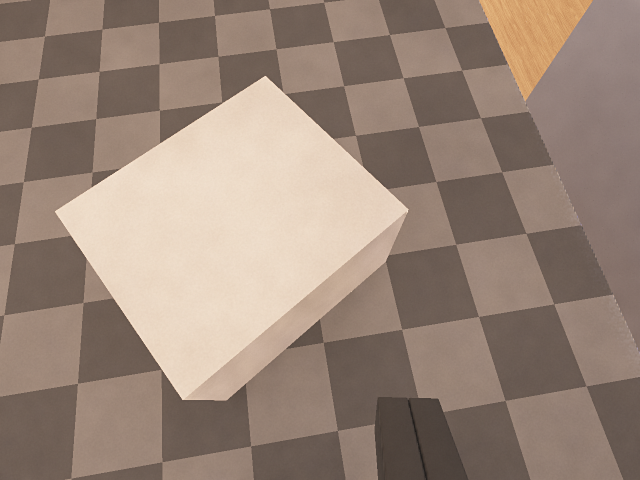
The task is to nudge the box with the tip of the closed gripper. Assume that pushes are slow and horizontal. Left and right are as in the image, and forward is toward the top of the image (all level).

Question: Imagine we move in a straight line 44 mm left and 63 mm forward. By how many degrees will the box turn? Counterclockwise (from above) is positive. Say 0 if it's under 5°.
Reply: 8

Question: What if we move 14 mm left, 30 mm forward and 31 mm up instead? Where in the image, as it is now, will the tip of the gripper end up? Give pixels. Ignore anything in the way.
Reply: [364, 290]
